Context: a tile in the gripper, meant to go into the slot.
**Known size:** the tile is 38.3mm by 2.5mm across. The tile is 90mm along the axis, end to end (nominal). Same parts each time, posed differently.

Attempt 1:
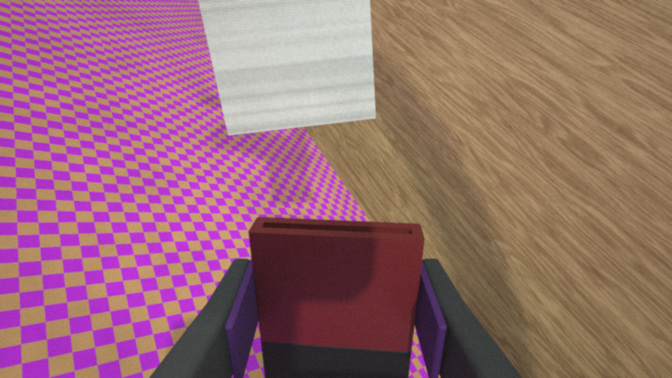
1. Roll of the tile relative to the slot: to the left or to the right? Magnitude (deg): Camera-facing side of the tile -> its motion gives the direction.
10° right
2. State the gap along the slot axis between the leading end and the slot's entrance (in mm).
23.9

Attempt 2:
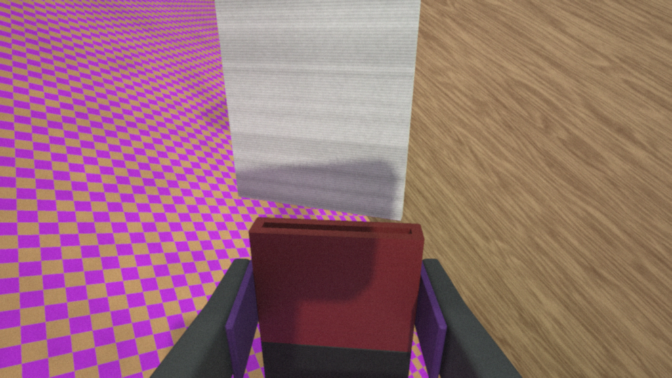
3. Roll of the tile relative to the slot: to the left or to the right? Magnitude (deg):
13° left
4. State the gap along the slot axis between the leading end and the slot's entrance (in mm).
10.6

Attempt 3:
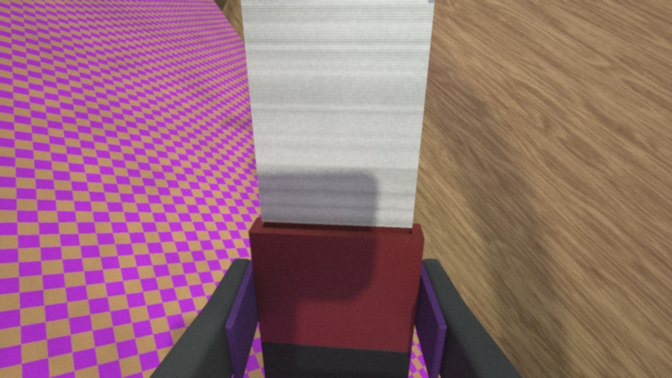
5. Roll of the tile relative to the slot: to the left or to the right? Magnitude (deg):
0°
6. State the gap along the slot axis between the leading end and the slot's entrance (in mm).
1.5

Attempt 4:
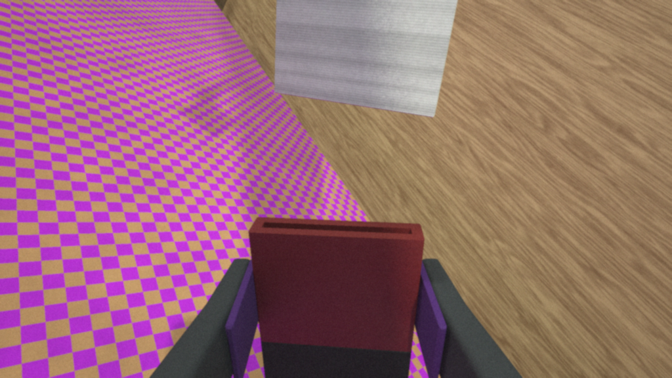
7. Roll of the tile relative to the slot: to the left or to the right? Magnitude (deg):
17° left
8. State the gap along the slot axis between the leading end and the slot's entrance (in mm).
31.3

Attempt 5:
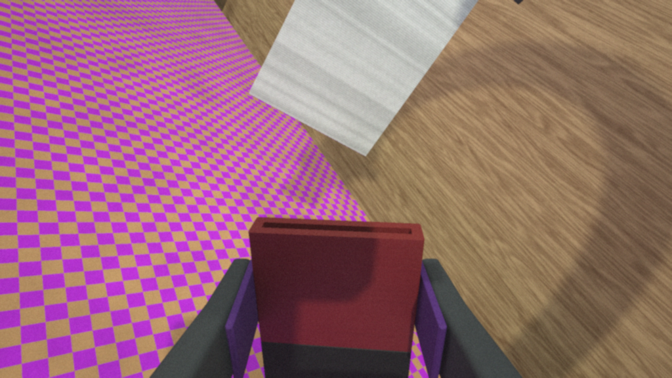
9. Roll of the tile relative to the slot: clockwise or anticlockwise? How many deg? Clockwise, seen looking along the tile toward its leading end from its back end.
13° anticlockwise
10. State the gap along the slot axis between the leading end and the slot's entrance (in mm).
21.7

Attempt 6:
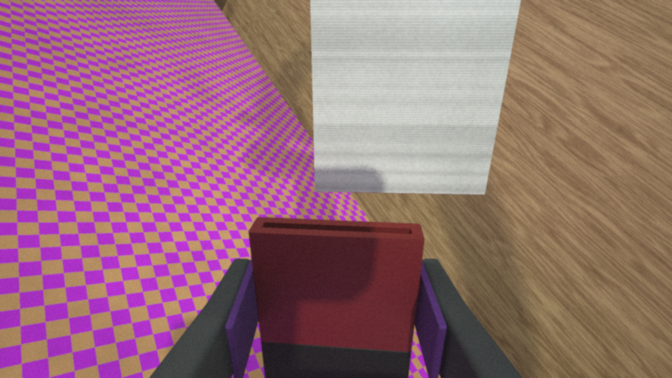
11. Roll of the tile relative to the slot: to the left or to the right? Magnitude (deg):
2° right
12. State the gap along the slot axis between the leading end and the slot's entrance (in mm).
12.7

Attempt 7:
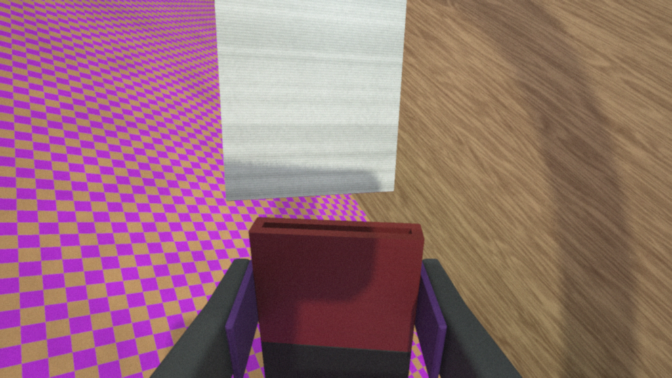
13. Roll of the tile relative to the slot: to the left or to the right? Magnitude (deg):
22° right
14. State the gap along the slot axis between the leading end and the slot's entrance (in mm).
12.6

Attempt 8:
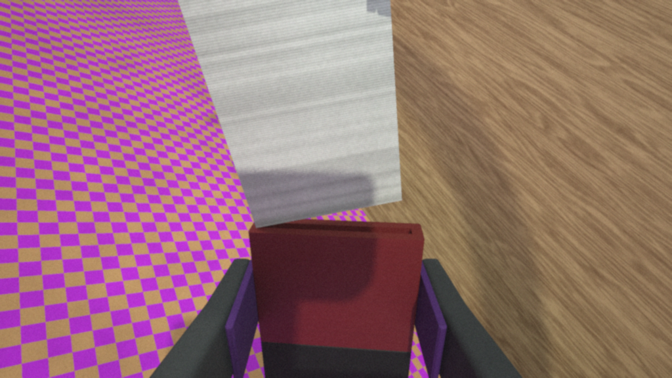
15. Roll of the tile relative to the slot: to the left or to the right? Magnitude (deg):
11° right
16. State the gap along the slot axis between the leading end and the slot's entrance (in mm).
3.4
